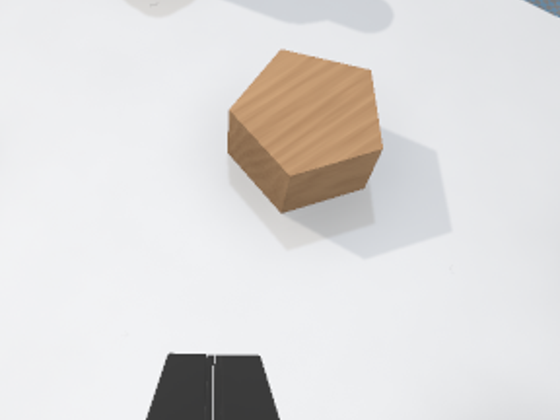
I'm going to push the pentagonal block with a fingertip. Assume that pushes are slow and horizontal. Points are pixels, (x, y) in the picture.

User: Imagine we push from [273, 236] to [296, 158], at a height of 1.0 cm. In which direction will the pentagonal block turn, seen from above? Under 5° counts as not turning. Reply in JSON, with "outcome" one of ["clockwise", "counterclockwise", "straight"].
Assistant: {"outcome": "straight"}
